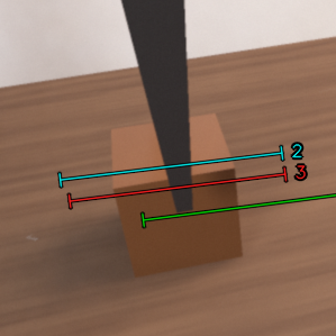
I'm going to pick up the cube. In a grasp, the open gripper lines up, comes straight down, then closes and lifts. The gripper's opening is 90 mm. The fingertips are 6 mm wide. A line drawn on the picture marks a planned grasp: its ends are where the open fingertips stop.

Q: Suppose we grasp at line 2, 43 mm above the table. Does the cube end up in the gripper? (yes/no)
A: yes
